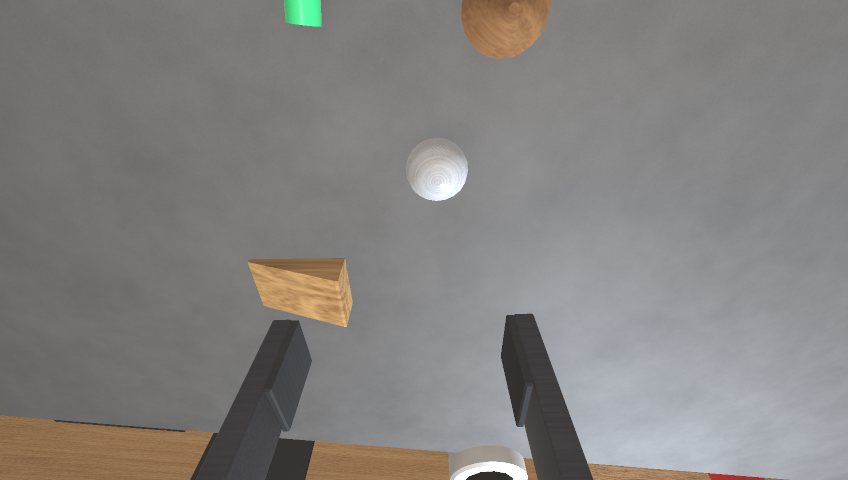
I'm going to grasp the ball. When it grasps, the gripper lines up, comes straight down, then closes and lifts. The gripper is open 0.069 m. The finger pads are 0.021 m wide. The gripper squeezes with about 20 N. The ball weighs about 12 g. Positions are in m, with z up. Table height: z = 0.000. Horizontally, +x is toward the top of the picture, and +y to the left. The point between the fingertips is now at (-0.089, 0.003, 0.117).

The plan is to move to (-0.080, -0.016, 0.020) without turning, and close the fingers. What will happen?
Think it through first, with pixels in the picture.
Open fingertips: (384, 195) and (505, 191)
Their height above the table: 0.020 m
Way in: clear.
The fingers overlap it by 0.014 m from their tips.
Width at the pads: 0.032 m
Once gripped, the pads press on it about 15° from head-on.
Weight: about 12 g
Center of mass: (436, 169), 0.009 m horizontally from the middle of where it's gripped
The pads can hold that.
Answer: It's held firmly, and lifts cleanly.

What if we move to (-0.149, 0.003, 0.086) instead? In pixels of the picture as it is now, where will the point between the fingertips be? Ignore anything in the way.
(410, 370)

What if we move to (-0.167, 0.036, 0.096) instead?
(348, 407)
